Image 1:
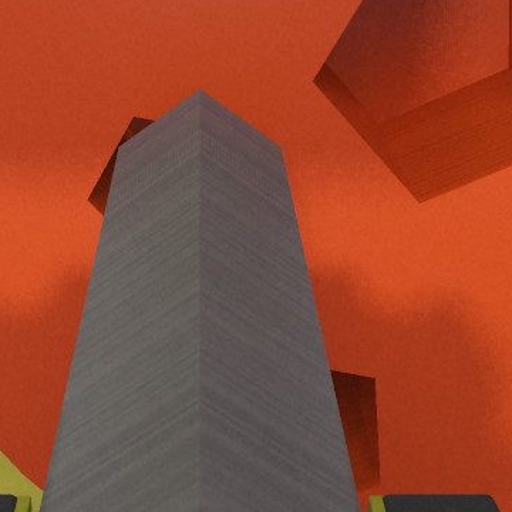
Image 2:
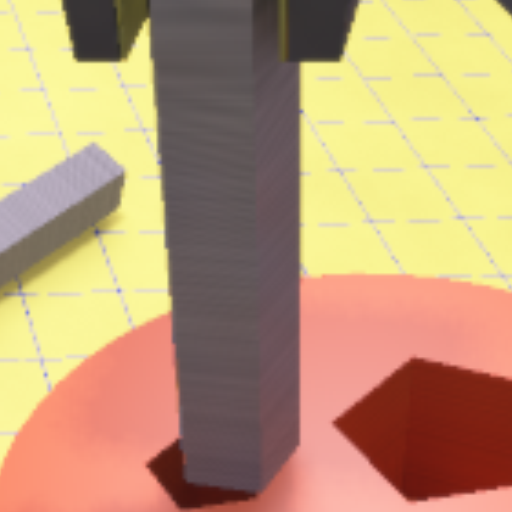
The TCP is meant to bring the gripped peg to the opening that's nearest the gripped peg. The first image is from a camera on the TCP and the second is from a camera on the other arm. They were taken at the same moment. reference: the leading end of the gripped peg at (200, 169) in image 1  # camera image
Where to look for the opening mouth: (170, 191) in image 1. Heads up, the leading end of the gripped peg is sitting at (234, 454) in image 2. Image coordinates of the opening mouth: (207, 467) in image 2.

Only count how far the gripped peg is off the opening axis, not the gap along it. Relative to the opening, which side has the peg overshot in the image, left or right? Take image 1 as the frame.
Right
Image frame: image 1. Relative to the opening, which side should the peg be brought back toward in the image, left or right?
Left
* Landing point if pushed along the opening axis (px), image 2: (234, 457)
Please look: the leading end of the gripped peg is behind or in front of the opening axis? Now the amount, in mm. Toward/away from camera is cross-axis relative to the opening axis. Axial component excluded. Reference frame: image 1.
4.4 mm in front
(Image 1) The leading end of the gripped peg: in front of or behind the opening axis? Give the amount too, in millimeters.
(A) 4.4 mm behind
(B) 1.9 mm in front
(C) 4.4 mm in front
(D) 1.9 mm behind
C
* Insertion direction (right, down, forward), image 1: [0.00, -0.43, 0.90]
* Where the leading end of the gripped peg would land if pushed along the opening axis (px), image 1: (200, 167)
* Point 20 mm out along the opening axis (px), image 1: (167, 233)
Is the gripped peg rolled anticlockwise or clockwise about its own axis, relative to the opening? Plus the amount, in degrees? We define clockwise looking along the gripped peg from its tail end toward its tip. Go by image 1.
24.4° clockwise
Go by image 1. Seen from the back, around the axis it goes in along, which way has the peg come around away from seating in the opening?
Clockwise
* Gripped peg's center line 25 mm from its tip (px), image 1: (200, 222)
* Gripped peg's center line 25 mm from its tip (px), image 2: (231, 376)
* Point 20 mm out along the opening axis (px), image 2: (204, 406)
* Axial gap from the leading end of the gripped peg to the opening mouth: 1.1 mm
